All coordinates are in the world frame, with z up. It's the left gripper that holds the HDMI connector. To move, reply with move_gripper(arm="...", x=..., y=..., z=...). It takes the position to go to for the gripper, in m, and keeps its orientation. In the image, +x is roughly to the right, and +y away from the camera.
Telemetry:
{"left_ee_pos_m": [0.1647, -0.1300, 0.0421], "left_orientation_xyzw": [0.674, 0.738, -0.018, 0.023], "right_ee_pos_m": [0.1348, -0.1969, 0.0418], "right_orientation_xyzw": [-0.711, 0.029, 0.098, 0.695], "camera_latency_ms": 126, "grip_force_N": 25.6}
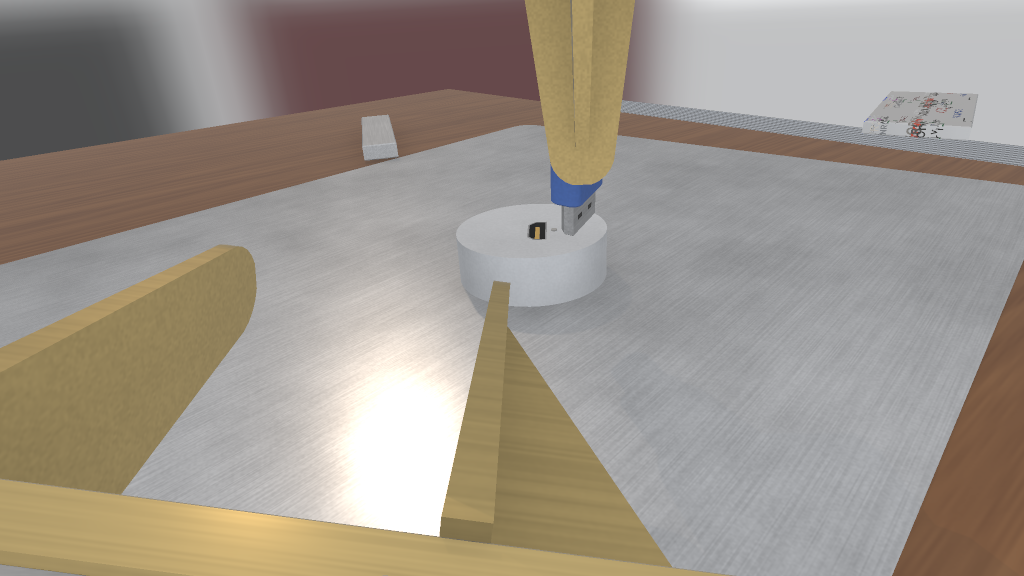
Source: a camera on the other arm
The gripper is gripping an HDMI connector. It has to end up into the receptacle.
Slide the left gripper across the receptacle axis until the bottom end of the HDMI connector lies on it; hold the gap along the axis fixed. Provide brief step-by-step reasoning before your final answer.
Now at [0.1647, -0.1300, 0.0421]
Move by [-0.0141, 0.0232, 0.0000]
x: 0.1647 - 0.0141 = 0.1506
y: -0.1300 + 0.0232 = -0.1068
z: 0.0421 + 0.0000 = 0.0421
=> move_gripper(arm="left", x=0.1506, y=-0.1068, z=0.0421)

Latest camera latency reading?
126 ms
